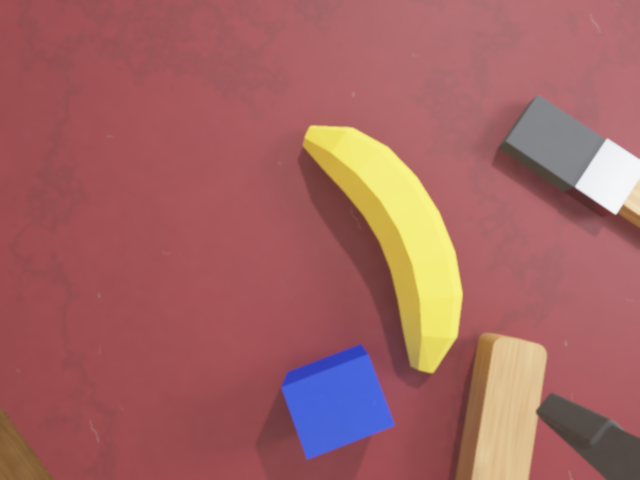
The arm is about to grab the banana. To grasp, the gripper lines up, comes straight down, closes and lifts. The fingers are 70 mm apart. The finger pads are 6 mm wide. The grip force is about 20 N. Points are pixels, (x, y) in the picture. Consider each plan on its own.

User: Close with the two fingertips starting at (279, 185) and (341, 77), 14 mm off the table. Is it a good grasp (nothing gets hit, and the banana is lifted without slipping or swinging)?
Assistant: No.

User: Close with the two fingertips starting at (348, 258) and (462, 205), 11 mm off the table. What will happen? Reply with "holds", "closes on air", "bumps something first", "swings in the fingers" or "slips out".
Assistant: holds

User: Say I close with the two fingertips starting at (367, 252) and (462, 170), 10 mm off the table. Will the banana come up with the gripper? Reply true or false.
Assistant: true

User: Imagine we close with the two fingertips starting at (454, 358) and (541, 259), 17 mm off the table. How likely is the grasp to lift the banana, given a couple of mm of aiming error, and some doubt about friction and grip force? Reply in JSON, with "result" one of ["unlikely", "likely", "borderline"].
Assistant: {"result": "unlikely"}

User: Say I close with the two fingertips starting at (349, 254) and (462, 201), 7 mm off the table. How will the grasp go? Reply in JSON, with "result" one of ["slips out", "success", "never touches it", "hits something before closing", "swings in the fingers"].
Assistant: {"result": "success"}
